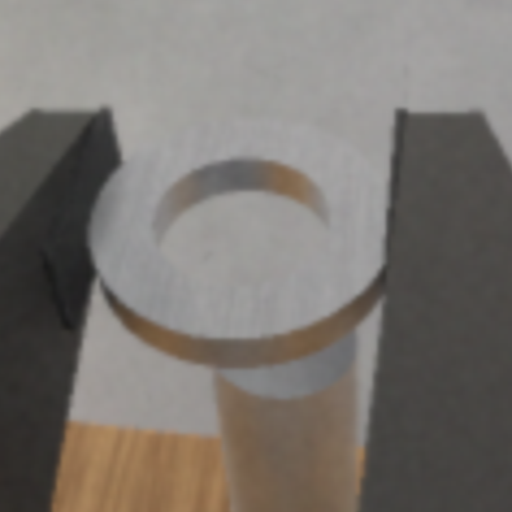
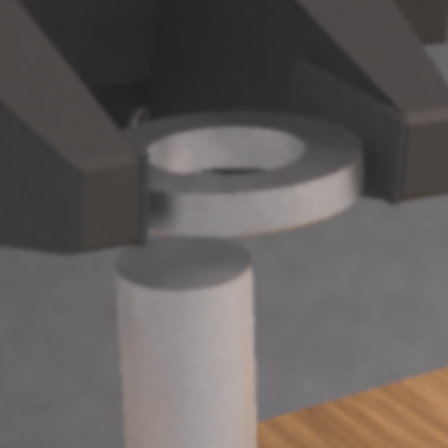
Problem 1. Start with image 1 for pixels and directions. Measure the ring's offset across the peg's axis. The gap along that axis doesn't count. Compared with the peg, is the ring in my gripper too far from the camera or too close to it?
It's too far from the camera.
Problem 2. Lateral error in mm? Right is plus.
-3 mm
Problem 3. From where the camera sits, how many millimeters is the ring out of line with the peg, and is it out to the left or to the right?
3 mm, to the left
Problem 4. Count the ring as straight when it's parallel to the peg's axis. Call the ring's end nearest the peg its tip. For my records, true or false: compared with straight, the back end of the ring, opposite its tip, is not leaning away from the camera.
True
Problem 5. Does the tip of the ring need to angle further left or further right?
Further left
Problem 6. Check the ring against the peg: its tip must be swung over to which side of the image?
Left
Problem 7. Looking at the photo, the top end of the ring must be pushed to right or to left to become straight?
right
